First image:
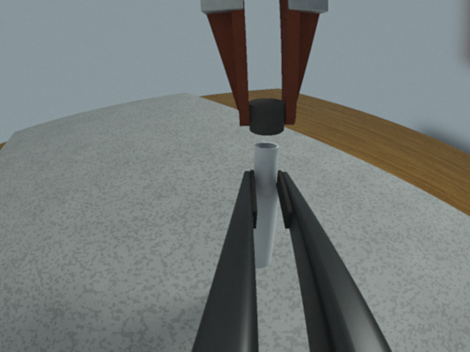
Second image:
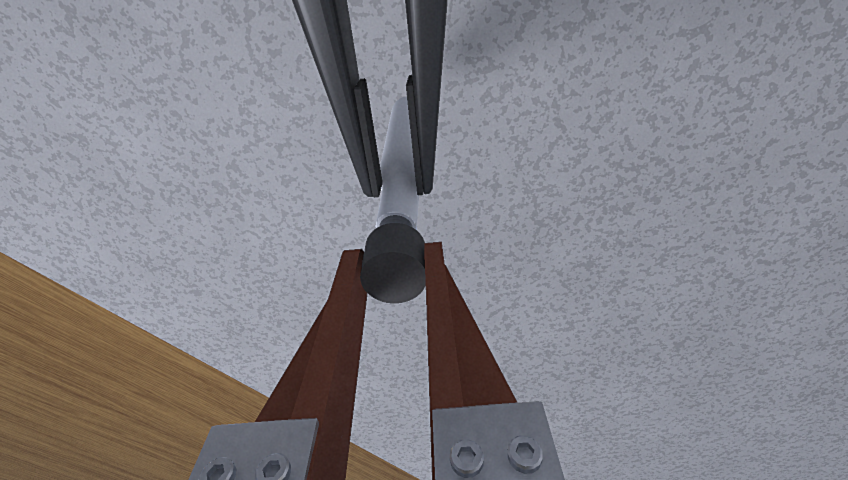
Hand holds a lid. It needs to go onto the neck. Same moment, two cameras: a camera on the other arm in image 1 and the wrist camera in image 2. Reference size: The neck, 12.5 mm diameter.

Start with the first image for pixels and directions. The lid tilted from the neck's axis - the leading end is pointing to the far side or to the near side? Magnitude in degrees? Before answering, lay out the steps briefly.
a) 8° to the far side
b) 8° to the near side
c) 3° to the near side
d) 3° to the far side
If it were straight, the lid would be seen about 77° from end-on
It's seen about 69° from end-on
Its back end leans 77 - 69 = 8° to the near side, so its leading end points to the far side
Answer: a
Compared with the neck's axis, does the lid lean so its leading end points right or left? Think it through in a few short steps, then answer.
Leading end at [266, 129]
10 mm back along its center line: [266, 110]
If it were straight, that would be at [267, 109]
The difference has a component of 1.0 px left
At about 2.07 px/mm, that's 1.0 / 2.07 = 0.5 mm
Its back end leans asin(0.5 / 10) = 3° that way, so its leading end points right
Answer: right
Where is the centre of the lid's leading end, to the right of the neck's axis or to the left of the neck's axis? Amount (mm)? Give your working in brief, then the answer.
Leading end at [266, 129], neck at [266, 145]
Gap along the axis ≈ 8.2 mm
Pushed straight on, it lands at [265, 145]
Its miss has a component of 1.1 px left
Scale that way ≈ 1.97 px/mm
Offset = 1.1 / 1.97 = 0.6 mm
Answer: left, 0.6 mm
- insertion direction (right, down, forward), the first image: [-0.01, 0.91, 0.41]
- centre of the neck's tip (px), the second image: [396, 228]
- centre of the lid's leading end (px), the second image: [395, 247]
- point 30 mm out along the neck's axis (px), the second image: [386, 307]
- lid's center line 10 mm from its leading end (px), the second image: [394, 269]
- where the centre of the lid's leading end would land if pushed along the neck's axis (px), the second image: [397, 229]
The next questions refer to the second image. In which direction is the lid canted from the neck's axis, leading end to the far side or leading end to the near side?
far side
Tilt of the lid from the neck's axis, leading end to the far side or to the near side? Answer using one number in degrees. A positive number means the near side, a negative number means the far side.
-8
